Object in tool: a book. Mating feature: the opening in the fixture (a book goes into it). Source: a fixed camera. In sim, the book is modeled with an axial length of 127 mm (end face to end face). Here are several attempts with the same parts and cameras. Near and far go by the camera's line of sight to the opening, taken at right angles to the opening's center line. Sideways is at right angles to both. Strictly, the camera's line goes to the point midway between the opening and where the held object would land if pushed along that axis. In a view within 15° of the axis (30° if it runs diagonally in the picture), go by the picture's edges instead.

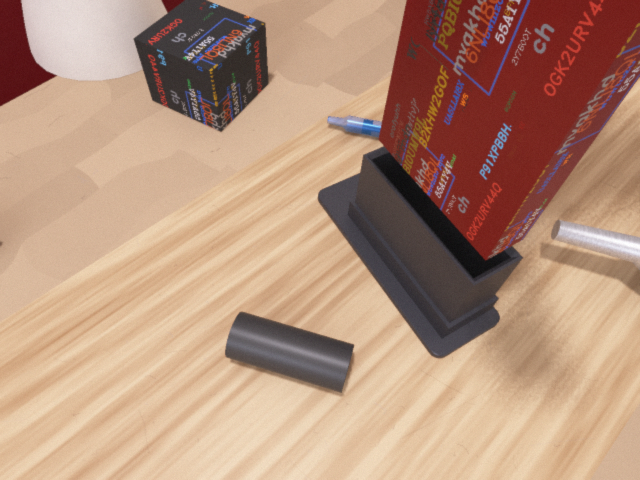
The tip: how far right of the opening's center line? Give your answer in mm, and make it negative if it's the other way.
0.5
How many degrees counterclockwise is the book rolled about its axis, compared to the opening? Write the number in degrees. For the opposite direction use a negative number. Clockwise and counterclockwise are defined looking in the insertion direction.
0
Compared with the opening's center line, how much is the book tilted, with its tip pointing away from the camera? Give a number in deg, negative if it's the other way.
0
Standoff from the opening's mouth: 10.1 mm

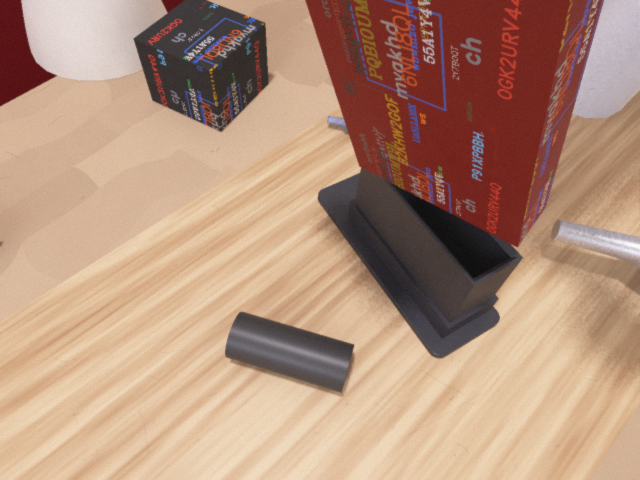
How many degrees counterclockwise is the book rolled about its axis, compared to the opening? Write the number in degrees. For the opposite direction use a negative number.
19
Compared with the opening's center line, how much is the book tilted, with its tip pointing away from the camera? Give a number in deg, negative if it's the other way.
13
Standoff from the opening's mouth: 19.4 mm

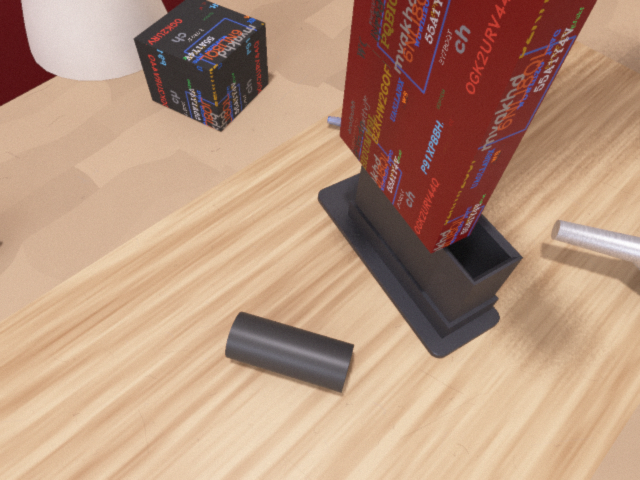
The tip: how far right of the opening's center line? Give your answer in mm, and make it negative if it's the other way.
-18.4
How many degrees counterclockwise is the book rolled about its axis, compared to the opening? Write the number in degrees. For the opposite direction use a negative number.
-2
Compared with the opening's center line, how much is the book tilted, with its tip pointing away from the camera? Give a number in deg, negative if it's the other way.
0
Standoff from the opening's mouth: 5.1 mm

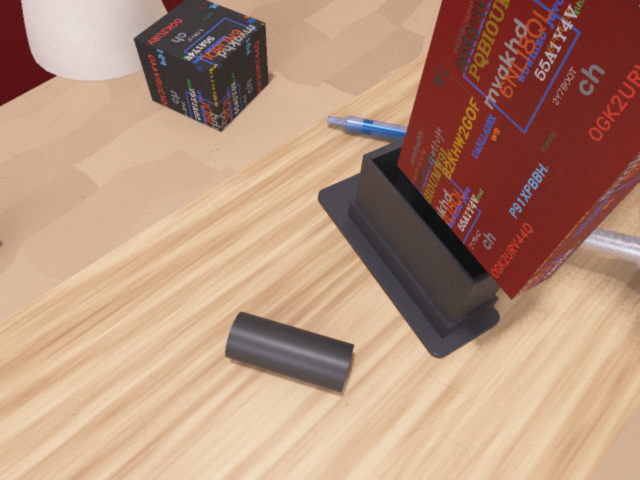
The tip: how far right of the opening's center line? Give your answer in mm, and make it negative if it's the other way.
13.9
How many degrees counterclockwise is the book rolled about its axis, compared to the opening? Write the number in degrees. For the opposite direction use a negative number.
-1
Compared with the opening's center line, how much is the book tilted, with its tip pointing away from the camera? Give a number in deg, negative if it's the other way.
0
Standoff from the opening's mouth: 11.4 mm

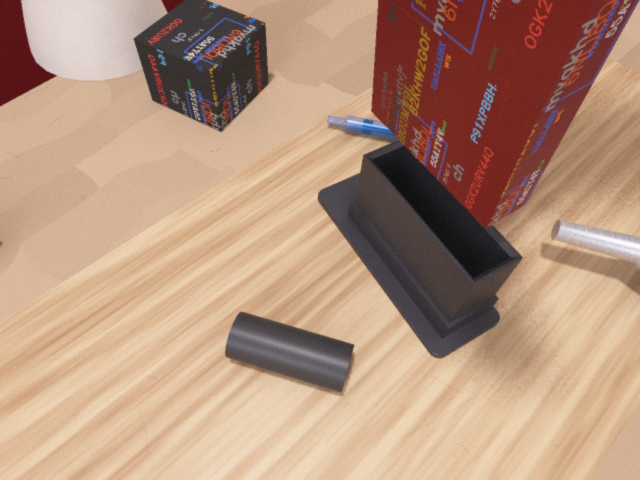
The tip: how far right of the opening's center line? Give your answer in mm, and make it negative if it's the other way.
-5.3
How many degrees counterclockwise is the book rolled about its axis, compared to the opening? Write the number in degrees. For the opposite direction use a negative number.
1
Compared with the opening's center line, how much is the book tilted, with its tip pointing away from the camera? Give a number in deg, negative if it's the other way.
4
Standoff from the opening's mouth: 23.4 mm

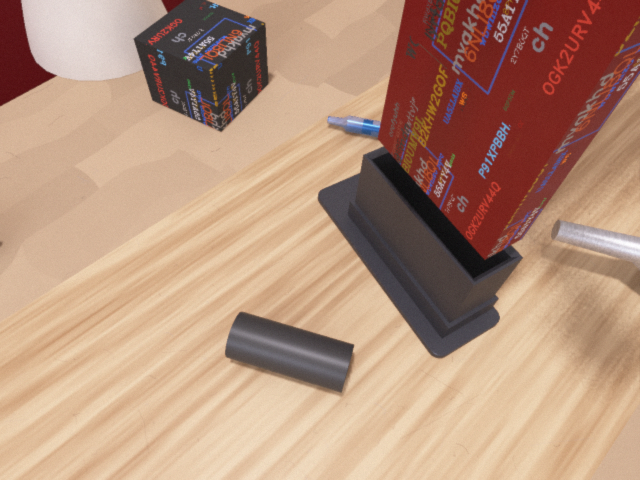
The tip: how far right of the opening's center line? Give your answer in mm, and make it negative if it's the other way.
0.0
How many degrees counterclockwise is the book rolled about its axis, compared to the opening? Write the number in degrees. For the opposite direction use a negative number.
0
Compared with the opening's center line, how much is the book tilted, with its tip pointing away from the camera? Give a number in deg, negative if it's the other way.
0
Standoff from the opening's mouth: 10.4 mm

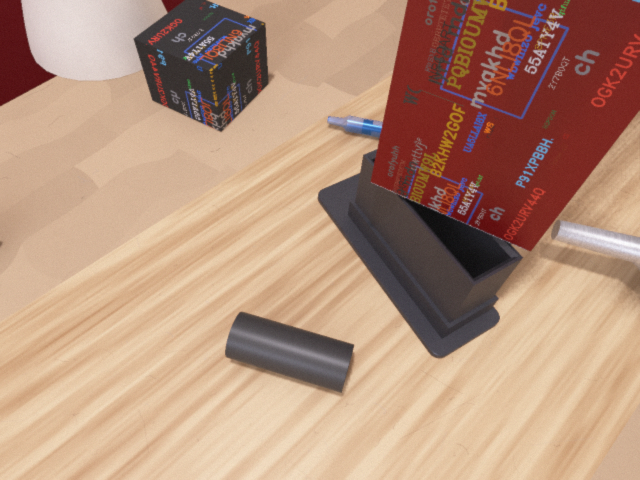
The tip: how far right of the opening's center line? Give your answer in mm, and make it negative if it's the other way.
6.3
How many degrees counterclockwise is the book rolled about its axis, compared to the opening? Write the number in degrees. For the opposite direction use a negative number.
31
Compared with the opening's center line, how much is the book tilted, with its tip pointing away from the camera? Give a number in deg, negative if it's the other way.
0
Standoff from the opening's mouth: 2.0 mm

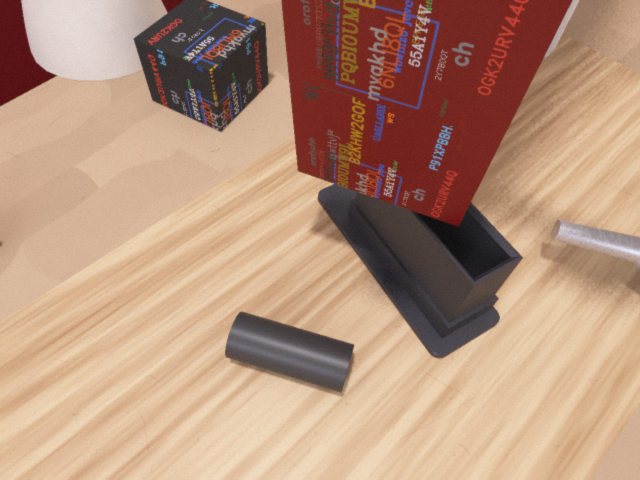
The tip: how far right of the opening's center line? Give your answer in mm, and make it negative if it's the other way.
-25.6
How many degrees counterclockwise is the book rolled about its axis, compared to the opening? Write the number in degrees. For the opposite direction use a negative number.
37
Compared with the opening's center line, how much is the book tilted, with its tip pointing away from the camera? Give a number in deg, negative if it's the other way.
7
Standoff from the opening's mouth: 6.0 mm
